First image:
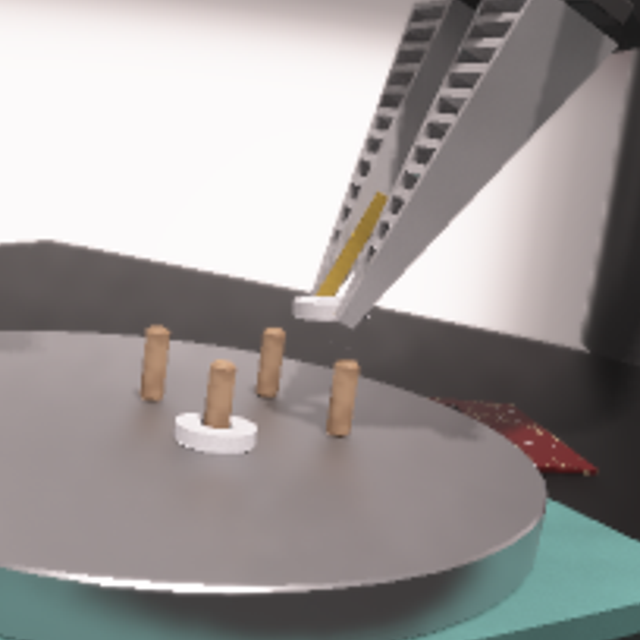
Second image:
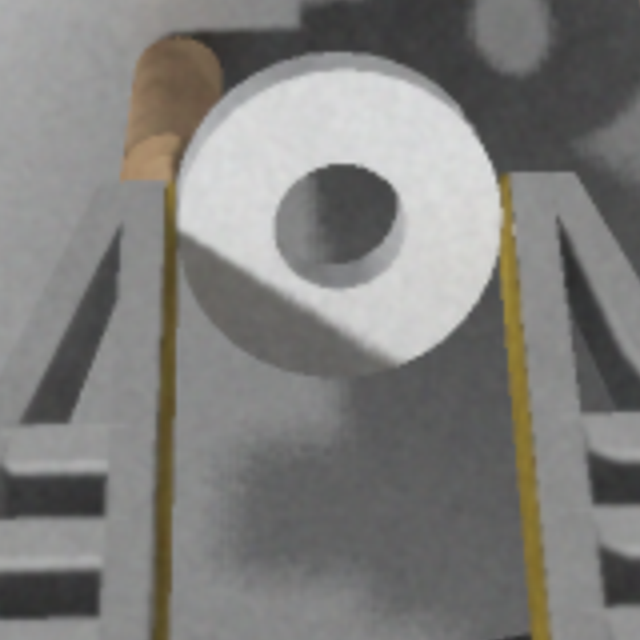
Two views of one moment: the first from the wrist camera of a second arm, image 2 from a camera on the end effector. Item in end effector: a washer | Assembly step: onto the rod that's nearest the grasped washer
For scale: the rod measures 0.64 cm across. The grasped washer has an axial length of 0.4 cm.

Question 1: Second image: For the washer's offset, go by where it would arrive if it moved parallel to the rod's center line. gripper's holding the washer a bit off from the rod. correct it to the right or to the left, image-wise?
to the left
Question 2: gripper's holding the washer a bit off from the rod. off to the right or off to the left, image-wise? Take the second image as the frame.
to the right
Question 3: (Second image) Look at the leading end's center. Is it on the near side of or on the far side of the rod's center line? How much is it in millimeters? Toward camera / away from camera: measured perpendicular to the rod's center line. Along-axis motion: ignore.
Near side, 3.2 mm
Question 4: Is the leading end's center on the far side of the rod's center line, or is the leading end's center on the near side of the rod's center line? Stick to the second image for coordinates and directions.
Near side
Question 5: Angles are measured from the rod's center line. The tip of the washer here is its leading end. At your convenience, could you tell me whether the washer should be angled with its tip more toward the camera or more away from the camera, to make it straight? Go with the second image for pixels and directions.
Toward
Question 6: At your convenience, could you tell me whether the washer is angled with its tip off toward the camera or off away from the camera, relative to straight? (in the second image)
Away
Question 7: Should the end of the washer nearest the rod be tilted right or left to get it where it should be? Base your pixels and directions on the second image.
right
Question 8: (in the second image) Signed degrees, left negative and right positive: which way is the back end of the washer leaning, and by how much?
+4°
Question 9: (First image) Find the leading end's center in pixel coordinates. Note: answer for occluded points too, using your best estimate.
(331, 316)
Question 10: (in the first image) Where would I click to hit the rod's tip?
(347, 361)
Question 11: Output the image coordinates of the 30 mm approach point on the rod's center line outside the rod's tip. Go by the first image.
(365, 244)
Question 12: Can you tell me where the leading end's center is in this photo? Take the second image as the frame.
(333, 203)
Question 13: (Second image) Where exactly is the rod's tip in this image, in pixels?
(168, 185)
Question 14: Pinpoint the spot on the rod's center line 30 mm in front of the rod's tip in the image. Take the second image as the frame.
(147, 411)
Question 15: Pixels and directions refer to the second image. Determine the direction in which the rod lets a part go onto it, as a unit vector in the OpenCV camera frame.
[-0.01, -0.41, 0.91]
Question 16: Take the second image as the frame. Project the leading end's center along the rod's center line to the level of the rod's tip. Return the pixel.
(331, 144)
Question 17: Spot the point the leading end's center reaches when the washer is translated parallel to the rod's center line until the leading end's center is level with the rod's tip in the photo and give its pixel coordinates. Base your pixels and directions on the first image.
(326, 350)
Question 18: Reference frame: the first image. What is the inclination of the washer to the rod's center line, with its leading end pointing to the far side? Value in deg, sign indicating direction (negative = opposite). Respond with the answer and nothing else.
-2
